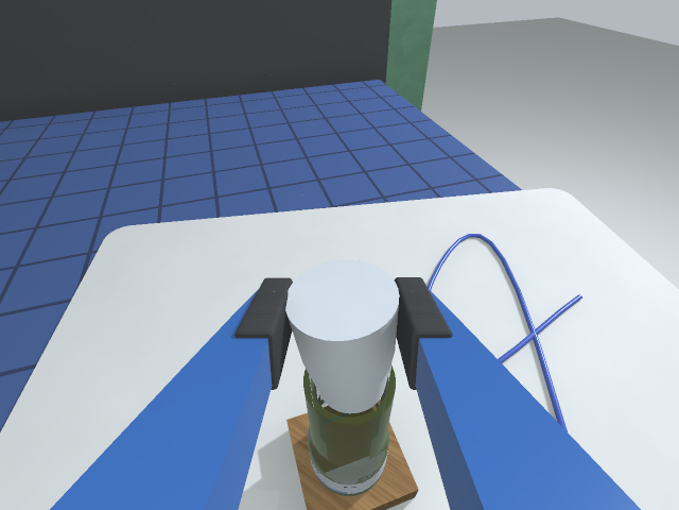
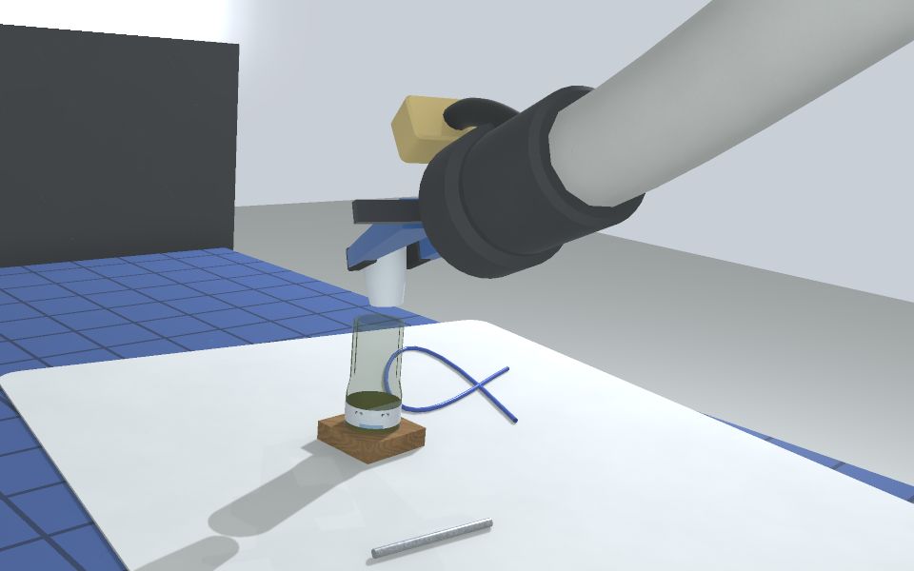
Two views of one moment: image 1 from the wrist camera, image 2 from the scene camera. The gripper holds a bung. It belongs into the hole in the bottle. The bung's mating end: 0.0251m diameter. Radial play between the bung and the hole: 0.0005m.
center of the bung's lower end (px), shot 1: (351, 381)
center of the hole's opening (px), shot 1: (349, 377)
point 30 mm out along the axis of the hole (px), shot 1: (350, 322)
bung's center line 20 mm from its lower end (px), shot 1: (346, 337)
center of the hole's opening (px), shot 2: (379, 320)
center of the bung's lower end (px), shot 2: (386, 303)
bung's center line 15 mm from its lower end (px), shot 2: (385, 278)
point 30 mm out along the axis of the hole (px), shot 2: (382, 271)
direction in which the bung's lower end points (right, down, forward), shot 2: [0.02, 0.98, 0.20]
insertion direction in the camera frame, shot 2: [-0.08, 0.97, 0.23]
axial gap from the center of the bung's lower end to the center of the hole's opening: 12.6 mm
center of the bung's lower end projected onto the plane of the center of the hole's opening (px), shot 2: (385, 323)
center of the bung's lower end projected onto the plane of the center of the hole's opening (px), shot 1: (351, 401)

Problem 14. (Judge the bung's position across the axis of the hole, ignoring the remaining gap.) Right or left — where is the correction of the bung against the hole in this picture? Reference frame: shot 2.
Left

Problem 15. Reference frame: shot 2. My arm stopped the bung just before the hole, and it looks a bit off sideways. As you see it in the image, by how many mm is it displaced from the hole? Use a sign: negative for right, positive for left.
-3.7 mm

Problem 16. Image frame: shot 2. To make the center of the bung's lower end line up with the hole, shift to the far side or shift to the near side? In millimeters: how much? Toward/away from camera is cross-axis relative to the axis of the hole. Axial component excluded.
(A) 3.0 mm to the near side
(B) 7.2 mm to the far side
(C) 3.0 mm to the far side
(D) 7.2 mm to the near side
B

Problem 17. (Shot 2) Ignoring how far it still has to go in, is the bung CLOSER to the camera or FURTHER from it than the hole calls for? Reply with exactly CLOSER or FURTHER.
CLOSER

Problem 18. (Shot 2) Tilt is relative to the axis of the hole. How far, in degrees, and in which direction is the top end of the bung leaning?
6° to the left

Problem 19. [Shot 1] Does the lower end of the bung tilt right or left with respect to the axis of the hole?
right

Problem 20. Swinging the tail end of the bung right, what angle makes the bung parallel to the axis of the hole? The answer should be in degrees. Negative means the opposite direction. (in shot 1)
5

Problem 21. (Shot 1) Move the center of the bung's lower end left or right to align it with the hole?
left

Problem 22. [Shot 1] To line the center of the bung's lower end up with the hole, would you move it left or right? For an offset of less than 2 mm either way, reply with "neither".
neither
